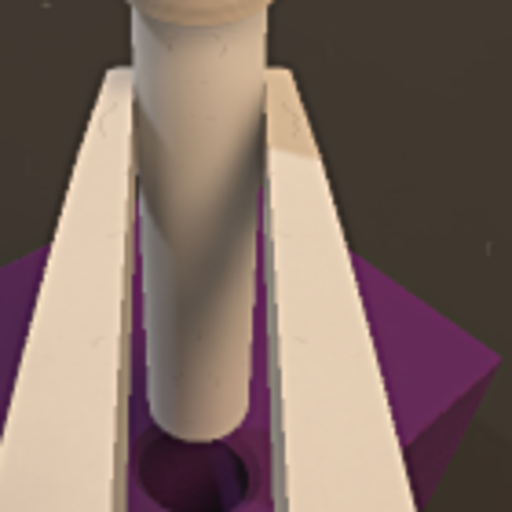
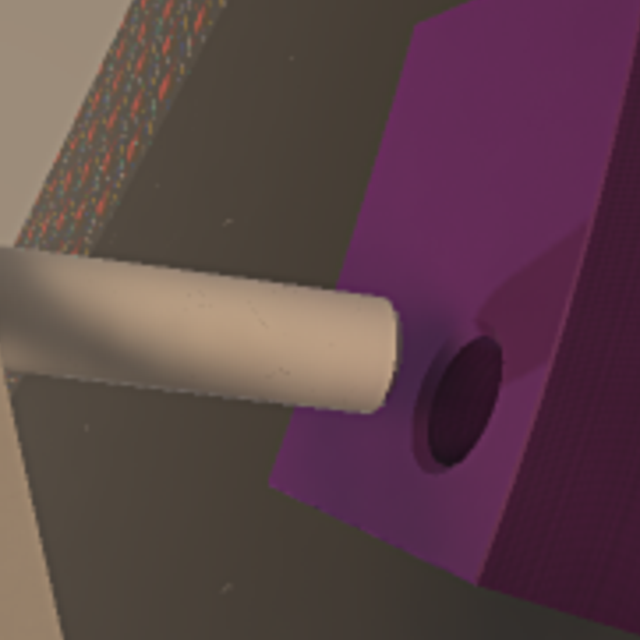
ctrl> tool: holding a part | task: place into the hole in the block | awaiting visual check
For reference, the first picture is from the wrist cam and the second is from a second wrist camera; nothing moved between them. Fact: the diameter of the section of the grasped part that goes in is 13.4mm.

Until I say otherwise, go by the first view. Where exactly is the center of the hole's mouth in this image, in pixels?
[196, 467]
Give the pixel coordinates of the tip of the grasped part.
[198, 404]
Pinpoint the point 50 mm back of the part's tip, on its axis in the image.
[198, 132]
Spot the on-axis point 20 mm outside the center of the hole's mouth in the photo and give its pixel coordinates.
[226, 371]
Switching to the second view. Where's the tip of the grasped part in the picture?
[381, 356]
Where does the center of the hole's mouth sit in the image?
[455, 396]
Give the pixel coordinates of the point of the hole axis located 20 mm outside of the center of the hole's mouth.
[308, 340]
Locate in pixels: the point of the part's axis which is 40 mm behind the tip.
[40, 312]
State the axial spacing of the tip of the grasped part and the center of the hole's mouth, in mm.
9 mm
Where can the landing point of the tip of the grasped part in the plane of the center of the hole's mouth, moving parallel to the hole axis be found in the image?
[445, 381]
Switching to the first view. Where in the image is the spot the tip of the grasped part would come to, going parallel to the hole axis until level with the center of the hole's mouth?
[186, 446]
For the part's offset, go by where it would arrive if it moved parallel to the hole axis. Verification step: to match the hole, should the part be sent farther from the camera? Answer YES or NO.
NO
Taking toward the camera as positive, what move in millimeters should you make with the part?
3 mm
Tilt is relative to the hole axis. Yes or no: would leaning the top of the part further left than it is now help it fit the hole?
no
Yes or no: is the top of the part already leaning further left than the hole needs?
yes
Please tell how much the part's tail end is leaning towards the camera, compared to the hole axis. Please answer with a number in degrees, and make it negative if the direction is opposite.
+8.9
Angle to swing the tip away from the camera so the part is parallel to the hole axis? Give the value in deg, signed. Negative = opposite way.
-8.9
